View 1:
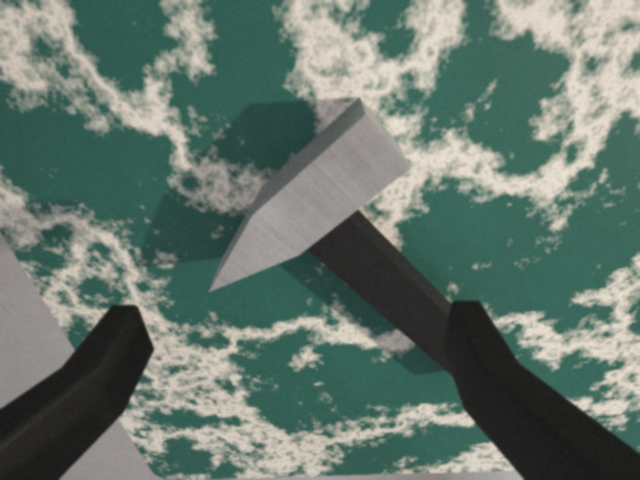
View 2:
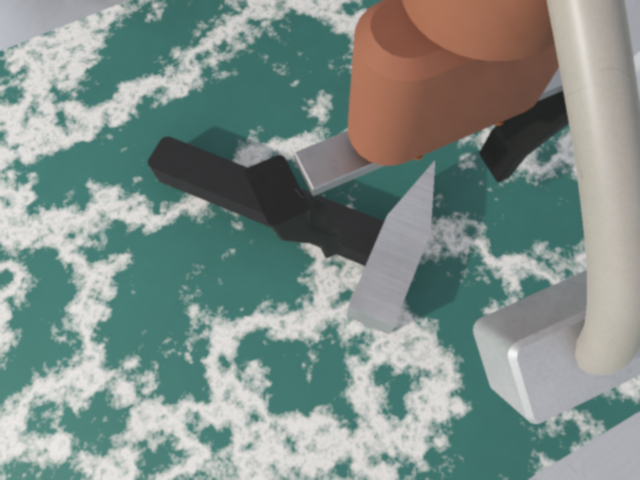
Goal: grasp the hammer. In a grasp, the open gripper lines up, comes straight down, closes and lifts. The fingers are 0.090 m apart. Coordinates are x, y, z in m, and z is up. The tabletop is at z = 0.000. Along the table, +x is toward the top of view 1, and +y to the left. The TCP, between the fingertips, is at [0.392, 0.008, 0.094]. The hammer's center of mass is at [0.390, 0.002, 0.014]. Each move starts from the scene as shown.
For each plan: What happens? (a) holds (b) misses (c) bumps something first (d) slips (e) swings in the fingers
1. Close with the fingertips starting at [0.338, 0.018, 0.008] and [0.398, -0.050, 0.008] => a
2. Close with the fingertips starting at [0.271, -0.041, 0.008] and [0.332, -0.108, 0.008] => e
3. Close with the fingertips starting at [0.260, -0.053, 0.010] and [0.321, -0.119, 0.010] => e
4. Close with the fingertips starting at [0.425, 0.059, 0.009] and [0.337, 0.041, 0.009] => e
